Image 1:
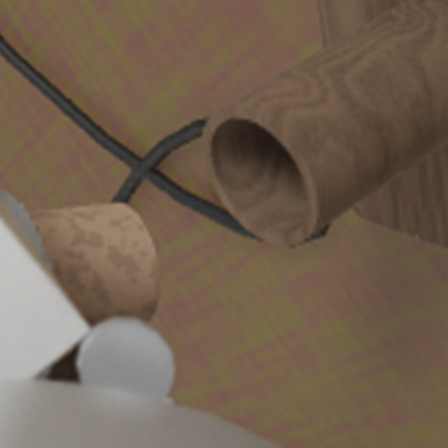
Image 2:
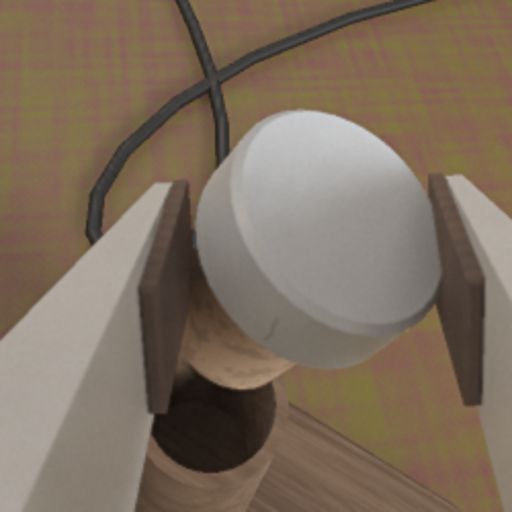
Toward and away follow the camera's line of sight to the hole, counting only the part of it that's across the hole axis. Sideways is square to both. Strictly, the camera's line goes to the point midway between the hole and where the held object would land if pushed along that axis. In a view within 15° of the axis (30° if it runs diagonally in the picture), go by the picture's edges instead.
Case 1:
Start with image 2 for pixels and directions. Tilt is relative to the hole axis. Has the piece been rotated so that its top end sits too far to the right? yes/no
yes

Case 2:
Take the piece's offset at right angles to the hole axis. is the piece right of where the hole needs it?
no

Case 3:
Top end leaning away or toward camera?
away
